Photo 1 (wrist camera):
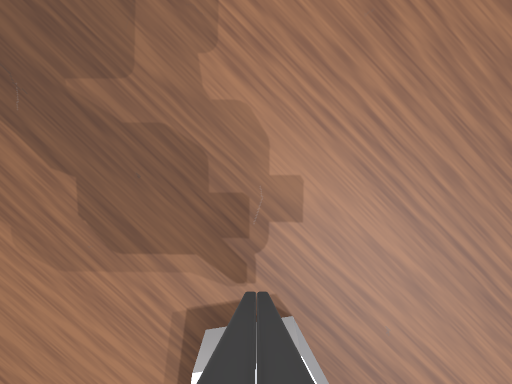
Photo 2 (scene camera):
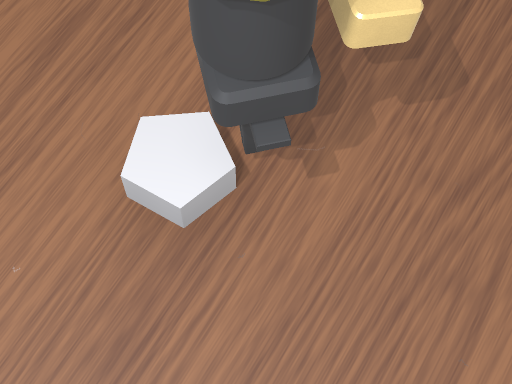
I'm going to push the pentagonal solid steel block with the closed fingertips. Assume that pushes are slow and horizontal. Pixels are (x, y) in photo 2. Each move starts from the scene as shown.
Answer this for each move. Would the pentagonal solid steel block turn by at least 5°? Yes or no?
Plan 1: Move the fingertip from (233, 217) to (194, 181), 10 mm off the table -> No
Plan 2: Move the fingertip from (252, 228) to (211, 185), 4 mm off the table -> Yes
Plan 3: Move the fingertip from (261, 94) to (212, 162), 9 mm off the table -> Yes
